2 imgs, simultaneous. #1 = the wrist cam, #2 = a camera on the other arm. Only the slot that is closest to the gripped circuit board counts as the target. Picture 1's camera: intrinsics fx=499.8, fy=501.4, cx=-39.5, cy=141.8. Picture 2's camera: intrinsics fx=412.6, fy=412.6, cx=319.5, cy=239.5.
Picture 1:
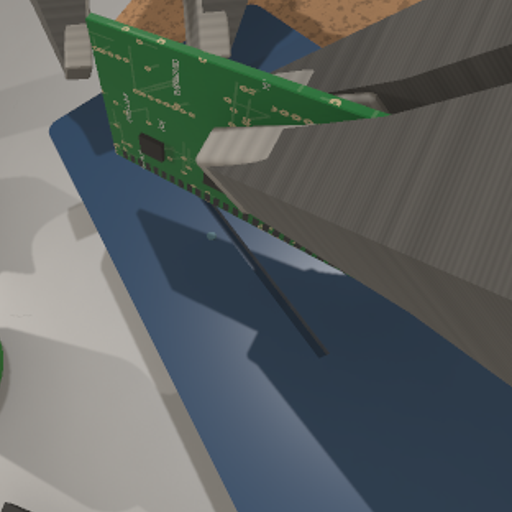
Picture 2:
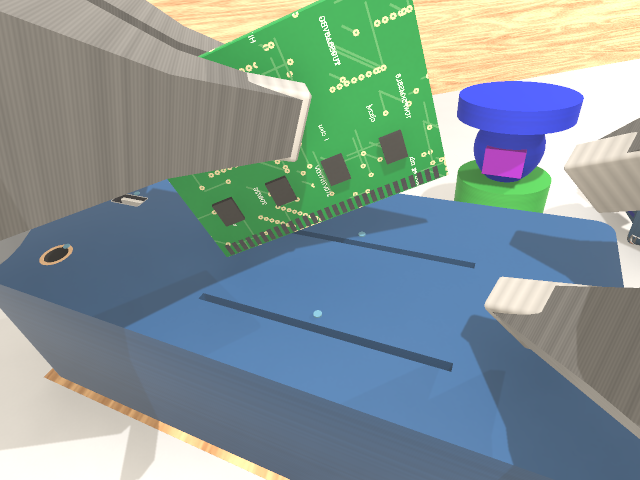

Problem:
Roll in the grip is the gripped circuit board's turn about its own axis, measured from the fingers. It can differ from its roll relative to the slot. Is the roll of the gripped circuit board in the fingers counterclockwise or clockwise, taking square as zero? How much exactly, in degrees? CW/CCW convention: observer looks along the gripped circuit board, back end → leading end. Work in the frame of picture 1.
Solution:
6° clockwise
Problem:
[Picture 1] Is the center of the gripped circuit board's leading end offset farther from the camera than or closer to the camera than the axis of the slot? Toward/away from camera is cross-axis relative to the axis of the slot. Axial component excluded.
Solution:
closer
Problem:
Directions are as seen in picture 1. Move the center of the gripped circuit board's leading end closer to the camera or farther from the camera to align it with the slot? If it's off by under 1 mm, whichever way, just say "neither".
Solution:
farther
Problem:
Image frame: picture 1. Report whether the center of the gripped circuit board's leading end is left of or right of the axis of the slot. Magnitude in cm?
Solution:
0.40 cm right
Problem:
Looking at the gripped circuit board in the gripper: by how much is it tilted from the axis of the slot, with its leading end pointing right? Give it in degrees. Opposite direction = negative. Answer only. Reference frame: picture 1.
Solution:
-12
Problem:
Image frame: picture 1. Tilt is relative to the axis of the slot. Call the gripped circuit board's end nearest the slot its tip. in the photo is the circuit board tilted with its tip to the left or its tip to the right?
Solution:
left
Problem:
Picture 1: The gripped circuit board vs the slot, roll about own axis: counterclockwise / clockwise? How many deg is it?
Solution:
30° counterclockwise
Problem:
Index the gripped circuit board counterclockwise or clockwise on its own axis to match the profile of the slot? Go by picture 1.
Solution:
clockwise
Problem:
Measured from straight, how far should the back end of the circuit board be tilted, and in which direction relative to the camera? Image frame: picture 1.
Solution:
10°, away from the camera
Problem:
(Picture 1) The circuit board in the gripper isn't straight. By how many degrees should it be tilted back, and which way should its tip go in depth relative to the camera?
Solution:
10°, tip toward the camera
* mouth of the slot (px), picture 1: (227, 228)
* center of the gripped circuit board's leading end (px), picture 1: (244, 217)
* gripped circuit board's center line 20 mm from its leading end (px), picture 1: (254, 172)
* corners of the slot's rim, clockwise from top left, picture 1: (160, 147), (167, 143), (327, 350), (316, 355)
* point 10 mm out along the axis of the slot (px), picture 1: (217, 206)
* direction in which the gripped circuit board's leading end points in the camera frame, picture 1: [0.36, 0.51, 0.78]
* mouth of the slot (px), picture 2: (357, 243)
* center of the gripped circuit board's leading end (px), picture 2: (332, 216)
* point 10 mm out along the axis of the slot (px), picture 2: (355, 213)
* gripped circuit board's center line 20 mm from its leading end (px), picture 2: (302, 153)
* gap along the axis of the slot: 1.02 cm
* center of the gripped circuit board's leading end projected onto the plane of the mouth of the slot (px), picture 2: (335, 246)
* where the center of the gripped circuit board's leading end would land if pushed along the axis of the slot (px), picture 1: (253, 239)
